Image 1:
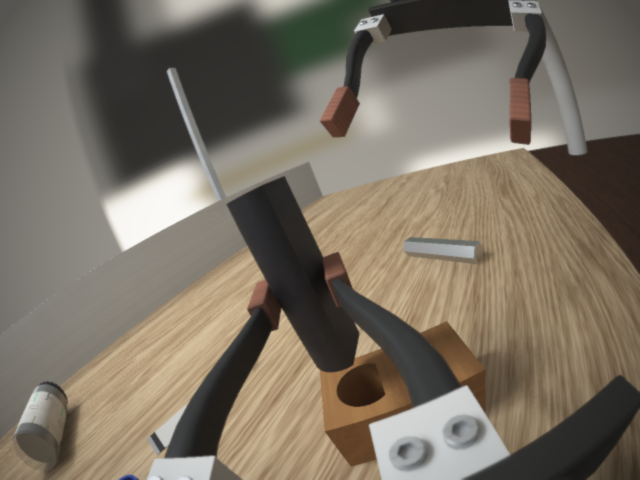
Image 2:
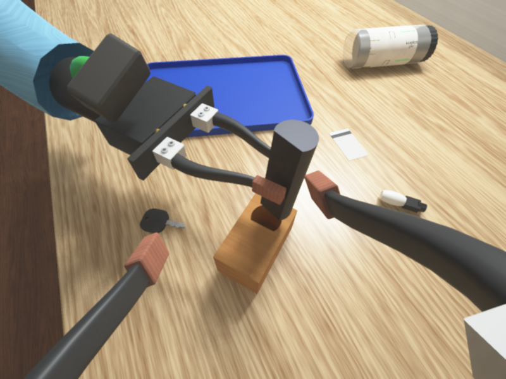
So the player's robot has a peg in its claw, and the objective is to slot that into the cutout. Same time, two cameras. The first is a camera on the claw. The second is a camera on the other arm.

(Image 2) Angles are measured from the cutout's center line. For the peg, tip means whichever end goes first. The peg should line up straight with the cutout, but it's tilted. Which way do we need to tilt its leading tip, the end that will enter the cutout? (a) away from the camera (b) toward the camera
a
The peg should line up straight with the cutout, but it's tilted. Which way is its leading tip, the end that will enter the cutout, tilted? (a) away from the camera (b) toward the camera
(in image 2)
b
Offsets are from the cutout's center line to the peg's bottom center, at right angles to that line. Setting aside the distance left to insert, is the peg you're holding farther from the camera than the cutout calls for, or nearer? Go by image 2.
Farther
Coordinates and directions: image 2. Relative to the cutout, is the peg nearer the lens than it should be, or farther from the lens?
Farther
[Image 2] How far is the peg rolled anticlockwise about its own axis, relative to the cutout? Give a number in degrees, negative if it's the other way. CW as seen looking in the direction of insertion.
-16.8
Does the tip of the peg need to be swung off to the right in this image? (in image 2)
Yes.
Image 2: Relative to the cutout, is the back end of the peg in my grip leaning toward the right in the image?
Yes
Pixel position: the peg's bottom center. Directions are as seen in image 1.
(341, 351)
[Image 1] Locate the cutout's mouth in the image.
(363, 383)
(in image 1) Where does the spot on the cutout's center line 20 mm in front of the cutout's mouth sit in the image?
(351, 355)
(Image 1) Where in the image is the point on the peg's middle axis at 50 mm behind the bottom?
(292, 258)
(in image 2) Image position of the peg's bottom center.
(275, 206)
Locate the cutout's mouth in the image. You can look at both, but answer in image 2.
(266, 218)
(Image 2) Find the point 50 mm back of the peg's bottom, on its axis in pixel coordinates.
(286, 168)
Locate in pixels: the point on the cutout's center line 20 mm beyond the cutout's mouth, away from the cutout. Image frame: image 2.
(267, 207)
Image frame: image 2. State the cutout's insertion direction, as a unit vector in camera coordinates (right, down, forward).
[-0.02, 0.56, 0.83]
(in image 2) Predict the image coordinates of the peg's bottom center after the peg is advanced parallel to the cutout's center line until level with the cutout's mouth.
(273, 217)
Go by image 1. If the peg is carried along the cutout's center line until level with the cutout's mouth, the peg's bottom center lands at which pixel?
(354, 379)
